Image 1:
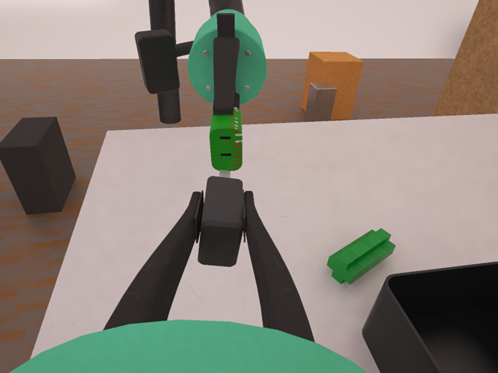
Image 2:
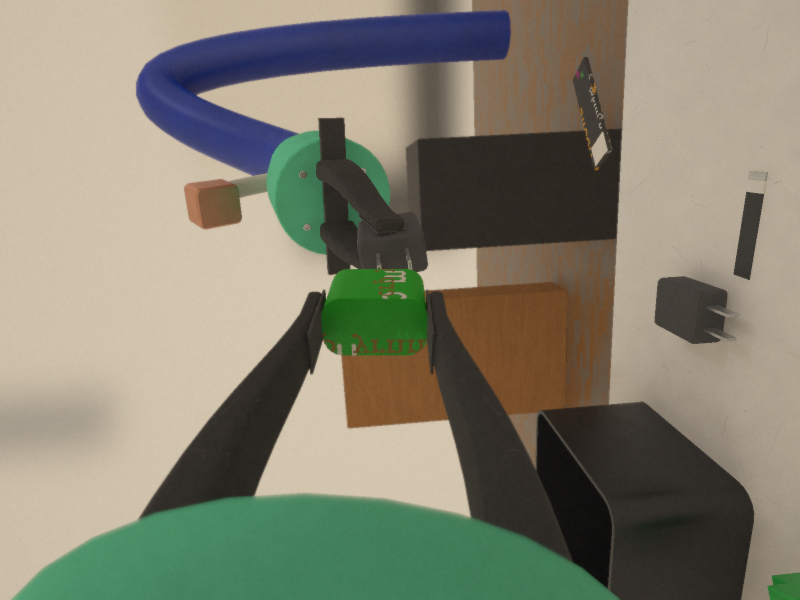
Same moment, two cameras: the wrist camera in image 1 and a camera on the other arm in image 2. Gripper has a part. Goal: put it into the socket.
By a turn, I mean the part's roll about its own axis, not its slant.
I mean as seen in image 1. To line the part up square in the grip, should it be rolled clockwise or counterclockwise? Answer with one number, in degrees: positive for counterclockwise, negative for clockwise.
+9
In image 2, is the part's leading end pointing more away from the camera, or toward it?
toward
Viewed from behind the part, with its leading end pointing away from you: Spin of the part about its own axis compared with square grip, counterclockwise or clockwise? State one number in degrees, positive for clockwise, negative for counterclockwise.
+9
